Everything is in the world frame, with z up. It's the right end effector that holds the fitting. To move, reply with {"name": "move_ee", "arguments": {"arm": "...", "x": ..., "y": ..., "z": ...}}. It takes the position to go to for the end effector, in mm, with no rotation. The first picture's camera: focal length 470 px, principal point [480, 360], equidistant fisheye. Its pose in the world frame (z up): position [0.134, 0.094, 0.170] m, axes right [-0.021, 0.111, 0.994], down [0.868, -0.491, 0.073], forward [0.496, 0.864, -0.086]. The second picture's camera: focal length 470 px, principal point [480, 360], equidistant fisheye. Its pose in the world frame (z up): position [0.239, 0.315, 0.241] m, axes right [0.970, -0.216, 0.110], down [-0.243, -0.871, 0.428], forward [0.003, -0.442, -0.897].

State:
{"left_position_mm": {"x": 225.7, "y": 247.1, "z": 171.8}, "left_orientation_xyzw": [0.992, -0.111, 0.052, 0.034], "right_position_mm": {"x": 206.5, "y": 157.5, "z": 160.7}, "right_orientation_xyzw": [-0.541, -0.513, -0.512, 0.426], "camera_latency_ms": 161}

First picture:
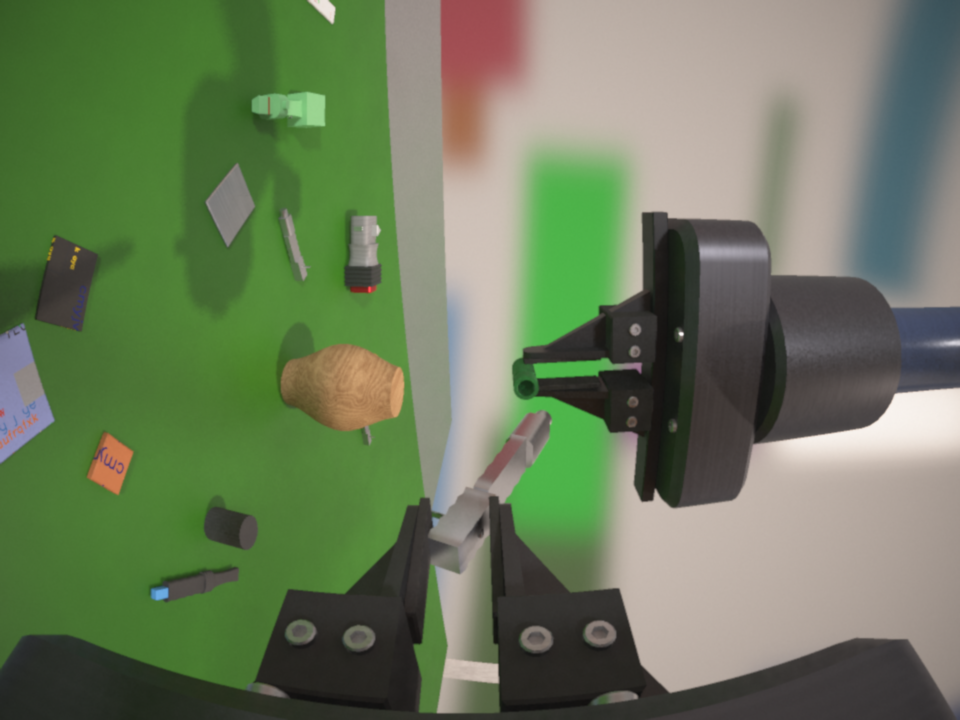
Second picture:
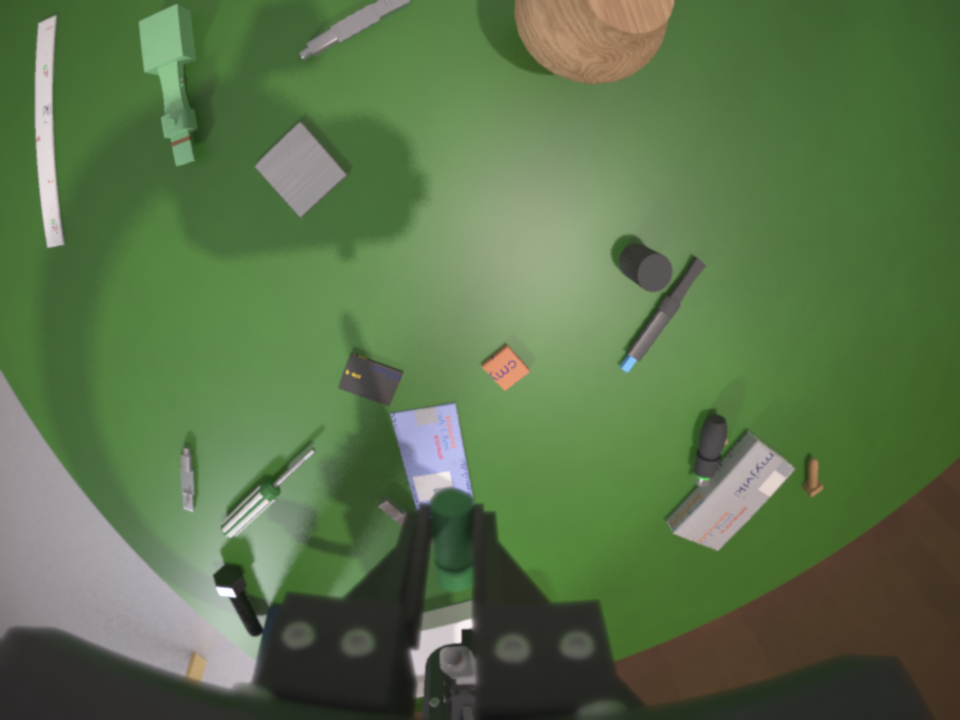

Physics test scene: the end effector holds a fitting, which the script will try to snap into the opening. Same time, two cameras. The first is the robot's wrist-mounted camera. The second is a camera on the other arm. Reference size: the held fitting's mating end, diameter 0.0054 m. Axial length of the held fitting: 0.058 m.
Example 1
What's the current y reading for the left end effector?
247.1
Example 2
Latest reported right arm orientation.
[-0.541, -0.513, -0.512, 0.426]
